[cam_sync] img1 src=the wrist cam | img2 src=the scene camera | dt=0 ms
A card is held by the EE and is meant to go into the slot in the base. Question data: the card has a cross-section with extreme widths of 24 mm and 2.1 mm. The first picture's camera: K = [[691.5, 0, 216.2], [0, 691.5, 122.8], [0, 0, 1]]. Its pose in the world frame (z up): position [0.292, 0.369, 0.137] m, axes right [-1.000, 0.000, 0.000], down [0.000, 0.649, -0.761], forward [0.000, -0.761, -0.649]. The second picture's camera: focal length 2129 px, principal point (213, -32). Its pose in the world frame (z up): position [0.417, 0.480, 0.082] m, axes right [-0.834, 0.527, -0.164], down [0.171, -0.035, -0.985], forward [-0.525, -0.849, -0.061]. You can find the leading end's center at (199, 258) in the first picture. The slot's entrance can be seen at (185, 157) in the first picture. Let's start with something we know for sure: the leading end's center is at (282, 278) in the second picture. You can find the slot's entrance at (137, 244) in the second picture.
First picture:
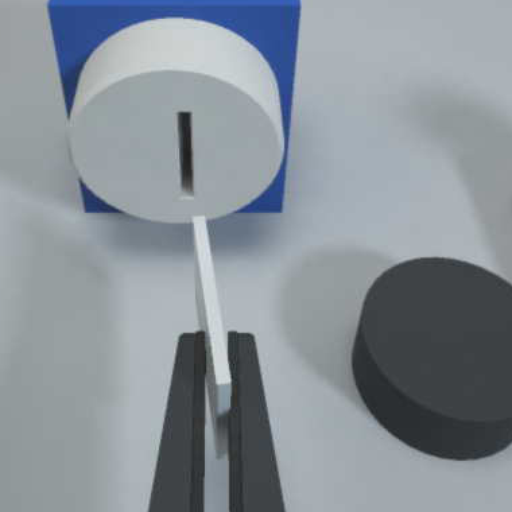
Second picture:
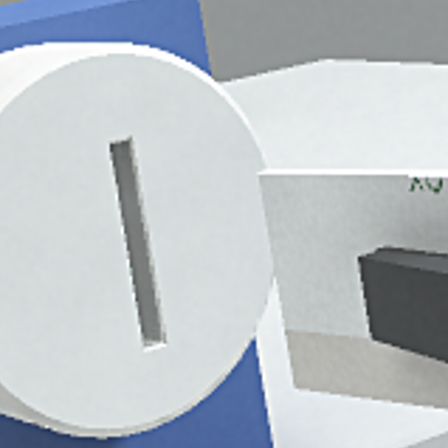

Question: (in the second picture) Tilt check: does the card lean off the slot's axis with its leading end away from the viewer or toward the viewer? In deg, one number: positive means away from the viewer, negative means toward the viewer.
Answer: -7

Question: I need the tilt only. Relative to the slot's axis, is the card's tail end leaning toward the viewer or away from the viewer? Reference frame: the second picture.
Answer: away

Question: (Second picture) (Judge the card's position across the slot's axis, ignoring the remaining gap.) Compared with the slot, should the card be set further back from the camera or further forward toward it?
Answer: Further forward

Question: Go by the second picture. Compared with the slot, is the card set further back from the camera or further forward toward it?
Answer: Further back

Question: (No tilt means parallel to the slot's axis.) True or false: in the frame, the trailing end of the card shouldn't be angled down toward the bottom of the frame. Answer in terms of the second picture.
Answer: False
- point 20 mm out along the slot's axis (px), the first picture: (181, 229)
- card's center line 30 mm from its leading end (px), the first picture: (221, 411)
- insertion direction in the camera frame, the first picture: [0.00, -0.65, 0.76]
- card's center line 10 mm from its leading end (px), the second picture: (344, 283)
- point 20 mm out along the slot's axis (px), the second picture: (228, 258)
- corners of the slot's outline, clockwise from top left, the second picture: (110, 144), (130, 139), (164, 343), (145, 349)
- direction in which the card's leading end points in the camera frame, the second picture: [-0.63, 0.06, 0.77]
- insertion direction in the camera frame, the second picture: [-0.53, 0.03, 0.85]
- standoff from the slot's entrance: 24.8 mm
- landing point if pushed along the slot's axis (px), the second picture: (166, 259)
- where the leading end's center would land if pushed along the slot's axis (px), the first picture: (201, 166)
